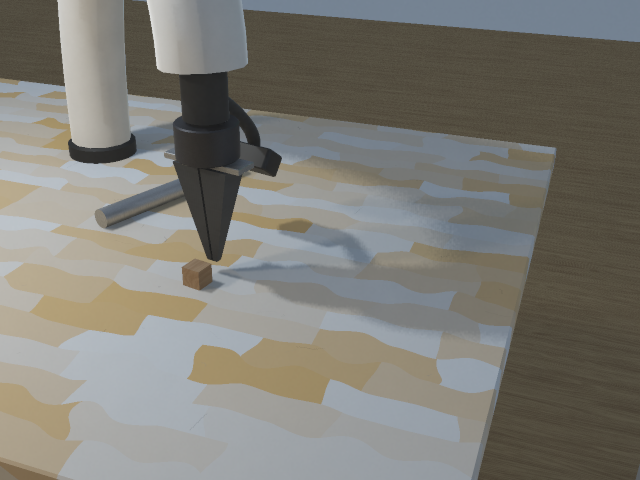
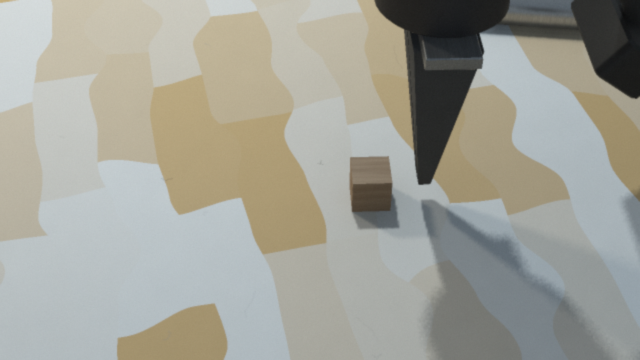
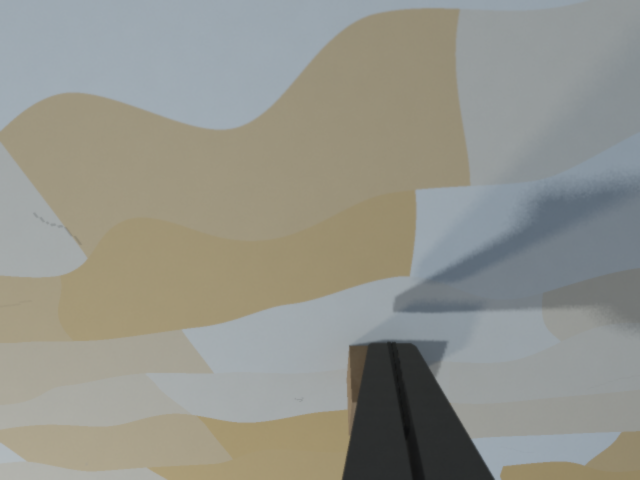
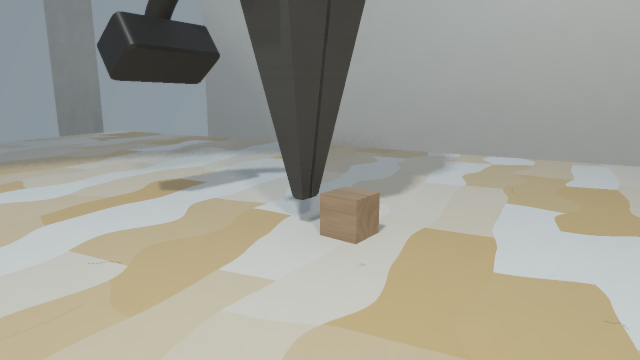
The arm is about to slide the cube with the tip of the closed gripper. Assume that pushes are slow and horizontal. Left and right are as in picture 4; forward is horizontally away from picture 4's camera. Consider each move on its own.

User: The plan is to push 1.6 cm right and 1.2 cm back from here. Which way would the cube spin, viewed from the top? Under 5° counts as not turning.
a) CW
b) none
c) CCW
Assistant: b

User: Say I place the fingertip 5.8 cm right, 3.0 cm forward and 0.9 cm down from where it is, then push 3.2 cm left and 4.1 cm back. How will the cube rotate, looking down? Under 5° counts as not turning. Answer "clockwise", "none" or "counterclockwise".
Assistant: none

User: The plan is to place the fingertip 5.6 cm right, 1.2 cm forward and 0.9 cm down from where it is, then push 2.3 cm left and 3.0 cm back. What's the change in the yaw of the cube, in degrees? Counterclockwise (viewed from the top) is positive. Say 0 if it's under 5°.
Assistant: -35

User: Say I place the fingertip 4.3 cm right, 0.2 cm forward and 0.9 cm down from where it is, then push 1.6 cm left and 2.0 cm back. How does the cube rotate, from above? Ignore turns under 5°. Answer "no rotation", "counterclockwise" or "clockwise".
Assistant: clockwise

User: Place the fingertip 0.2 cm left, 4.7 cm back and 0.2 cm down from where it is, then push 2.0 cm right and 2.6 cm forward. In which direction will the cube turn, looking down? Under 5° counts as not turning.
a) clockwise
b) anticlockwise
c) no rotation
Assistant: c

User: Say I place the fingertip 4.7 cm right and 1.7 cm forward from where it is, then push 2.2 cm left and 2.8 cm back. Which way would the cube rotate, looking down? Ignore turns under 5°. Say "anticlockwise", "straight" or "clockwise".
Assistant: straight
